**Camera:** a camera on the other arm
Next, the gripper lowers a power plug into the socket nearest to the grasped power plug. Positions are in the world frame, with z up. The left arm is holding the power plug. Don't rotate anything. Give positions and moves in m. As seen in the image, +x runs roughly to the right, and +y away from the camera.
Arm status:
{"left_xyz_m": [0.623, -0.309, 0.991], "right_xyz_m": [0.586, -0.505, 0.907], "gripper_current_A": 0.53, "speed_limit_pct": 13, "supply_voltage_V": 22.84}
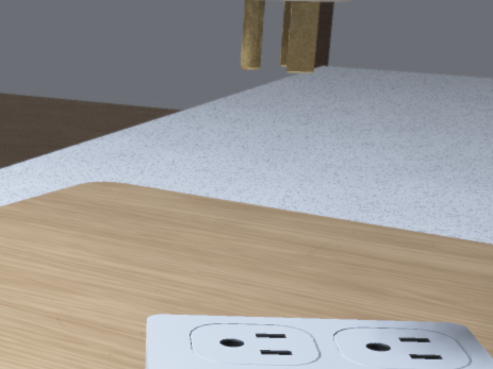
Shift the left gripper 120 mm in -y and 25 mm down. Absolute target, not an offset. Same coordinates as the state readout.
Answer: [0.623, -0.429, 0.966]
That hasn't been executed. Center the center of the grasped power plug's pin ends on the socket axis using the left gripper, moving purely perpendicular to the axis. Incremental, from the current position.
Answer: [0.000, 0.000, 0.000]
